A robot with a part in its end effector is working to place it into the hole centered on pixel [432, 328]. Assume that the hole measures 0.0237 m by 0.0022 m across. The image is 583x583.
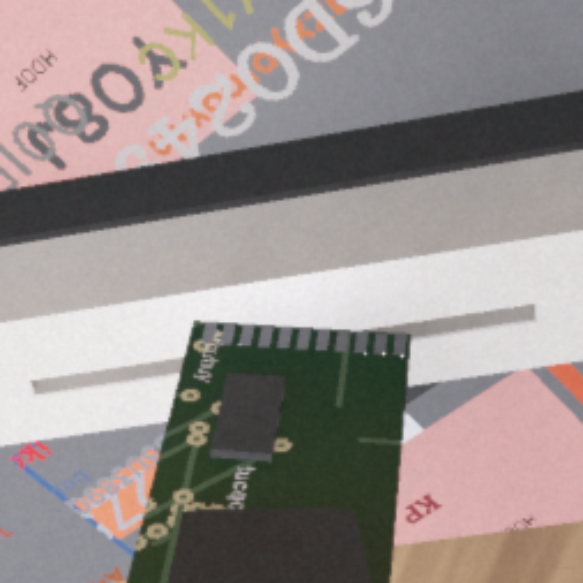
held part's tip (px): [301, 332]
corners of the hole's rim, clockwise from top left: [329, 336], [534, 304], [536, 320], [332, 351]
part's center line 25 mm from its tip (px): [274, 490]
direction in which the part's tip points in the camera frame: [0.17, -0.65, 0.74]
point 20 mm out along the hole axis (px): [449, 437]
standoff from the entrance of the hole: 13.9 mm
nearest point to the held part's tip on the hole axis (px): [443, 402]
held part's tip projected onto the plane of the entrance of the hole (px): [297, 260]
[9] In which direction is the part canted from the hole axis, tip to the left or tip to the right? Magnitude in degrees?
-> right, 7.6 degrees
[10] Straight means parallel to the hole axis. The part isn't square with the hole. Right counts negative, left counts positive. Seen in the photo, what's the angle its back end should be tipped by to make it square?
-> -7.6°
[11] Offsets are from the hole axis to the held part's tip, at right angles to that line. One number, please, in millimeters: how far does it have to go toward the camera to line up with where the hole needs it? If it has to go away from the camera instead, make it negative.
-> -11.5 mm
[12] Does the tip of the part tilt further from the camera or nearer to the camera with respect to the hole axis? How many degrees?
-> nearer, 0.5 degrees
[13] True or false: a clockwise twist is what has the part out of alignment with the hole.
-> True
